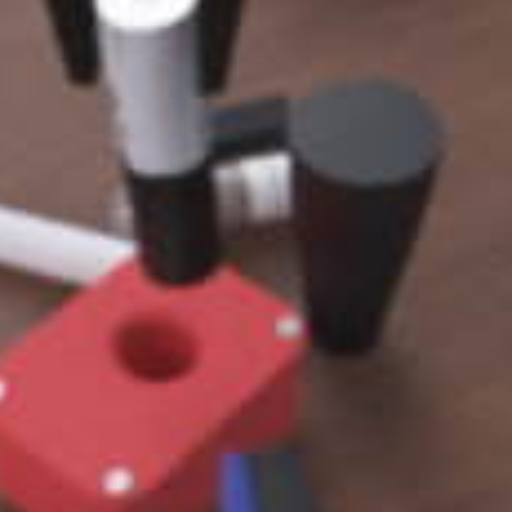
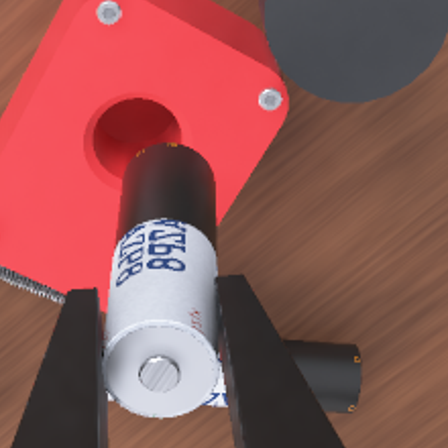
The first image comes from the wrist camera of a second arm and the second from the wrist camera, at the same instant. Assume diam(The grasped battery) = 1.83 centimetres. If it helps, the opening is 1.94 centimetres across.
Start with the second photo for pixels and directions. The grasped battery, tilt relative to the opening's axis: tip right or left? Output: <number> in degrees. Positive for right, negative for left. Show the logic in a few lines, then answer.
Tip at (169, 184)
50 mm back along its center line: (162, 319)
If it were straight, that would be at (185, 312)
The difference has a component of 23.7 px left
At about 6.13 px/mm, that's 23.7 / 6.13 = 3.9 mm
Its rear end leans asin(3.9 / 50) = 4° that way, so its tip points right
Answer: 4
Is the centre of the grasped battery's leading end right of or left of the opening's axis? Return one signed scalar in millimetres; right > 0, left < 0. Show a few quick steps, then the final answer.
Tip at (169, 184), opening at (138, 144)
Gap along the axis ≈ 25.9 mm
Pushed straight in, it lands at (162, 133)
Its miss has a component of 25.5 px right
Scale that way ≈ 4.69 px/mm
Offset = 25.5 / 4.69 = 5.4 mm
Answer: 5.4
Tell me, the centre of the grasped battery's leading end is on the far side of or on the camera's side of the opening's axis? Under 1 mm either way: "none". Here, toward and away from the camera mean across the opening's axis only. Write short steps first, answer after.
The second photo: tip at (169, 184), opening at (138, 144)
The first photo: tip at (181, 259), opening at (158, 345)
Let g be the gap along the axis, d the offset away from the second photo's camera, and s the offset to the right in the second photo
s ≈ 5.4 mm
In the second photo it looks 8.3 mm out along the axis: 0.39 g + 0.92 d - 0.02 s = 8.3
In the first photo it looks 17.8 mm out along the axis: 0.66 g - 0.74 d - 0.12 s = 17.8
Solving: g = 25.9 mm, d = -1.8 mm
Answer: Camera's side
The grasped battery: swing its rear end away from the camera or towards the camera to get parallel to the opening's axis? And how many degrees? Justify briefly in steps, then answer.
If it were straight, the grasped battery would be seen about 25° from end-on
It's seen about 26° from end-on
Its rear end leans 26 - 25 = 1° away from the camera, so its tip points towards the camera
Answer: 1° towards
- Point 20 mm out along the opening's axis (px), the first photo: (155, 283)
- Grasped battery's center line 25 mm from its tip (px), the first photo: (169, 169)
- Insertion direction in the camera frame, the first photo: [0.03, 0.56, 0.83]
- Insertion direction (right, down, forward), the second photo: [-0.09, -0.52, 0.85]
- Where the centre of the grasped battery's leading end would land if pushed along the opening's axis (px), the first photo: (183, 341)
